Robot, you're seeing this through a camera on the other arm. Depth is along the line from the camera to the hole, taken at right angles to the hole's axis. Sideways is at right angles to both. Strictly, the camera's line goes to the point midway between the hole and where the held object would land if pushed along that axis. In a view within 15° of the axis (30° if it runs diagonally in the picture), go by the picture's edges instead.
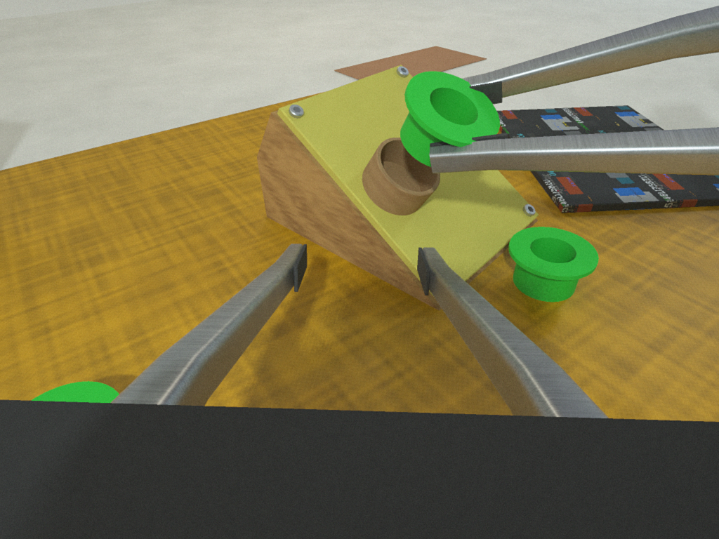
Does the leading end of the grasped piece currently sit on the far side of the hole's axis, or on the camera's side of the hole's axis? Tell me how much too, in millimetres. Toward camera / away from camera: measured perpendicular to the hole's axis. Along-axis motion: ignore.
7.4 mm to the camera's side
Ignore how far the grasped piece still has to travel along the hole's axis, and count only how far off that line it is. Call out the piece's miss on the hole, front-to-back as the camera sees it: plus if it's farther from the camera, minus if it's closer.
-7.4 mm
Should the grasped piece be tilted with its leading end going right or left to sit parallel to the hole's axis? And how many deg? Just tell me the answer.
6° left
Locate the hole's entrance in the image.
(409, 165)
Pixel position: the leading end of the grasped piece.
(432, 142)
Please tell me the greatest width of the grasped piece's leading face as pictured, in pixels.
69
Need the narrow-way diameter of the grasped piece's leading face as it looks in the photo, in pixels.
44
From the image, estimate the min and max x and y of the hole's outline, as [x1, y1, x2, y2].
[380, 139, 437, 191]
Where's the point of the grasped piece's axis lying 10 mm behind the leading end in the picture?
(444, 123)
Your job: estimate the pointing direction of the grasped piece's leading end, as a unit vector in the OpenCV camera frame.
[-0.29, 0.50, 0.81]
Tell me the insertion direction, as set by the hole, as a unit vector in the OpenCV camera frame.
[-0.38, 0.45, 0.81]
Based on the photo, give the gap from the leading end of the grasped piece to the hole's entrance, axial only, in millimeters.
22.2
